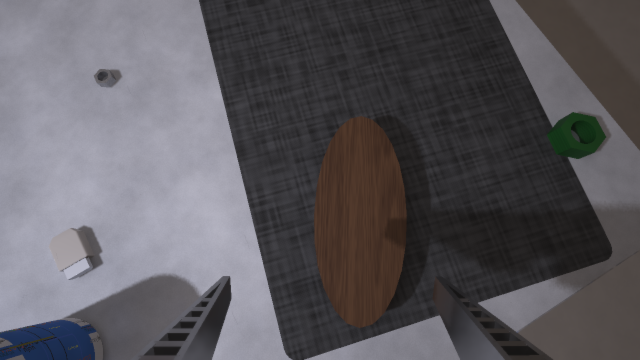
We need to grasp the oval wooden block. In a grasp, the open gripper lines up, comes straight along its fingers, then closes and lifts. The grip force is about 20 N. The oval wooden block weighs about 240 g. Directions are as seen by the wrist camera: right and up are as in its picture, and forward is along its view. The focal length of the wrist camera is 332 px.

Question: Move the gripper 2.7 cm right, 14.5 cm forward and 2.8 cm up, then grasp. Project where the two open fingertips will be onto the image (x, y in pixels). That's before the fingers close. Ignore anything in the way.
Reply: [301, 206] and [409, 207]

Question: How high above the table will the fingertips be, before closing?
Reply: 1.3 cm

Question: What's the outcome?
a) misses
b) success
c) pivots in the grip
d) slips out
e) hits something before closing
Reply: b

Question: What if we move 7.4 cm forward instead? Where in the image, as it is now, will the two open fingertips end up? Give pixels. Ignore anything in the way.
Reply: [258, 253] and [398, 254]

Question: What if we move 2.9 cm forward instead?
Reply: [244, 270] and [416, 271]

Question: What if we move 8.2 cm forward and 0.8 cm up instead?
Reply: [260, 240] and [396, 241]

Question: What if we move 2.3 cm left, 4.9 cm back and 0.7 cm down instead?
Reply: [125, 353] and [415, 353]

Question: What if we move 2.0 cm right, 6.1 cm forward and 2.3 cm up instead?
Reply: [285, 224] and [433, 225]

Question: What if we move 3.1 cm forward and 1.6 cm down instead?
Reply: [245, 298] and [415, 298]

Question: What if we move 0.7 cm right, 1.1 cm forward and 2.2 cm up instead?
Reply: [250, 238] and [439, 239]

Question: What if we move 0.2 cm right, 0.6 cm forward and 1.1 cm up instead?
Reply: [238, 262] and [434, 263]
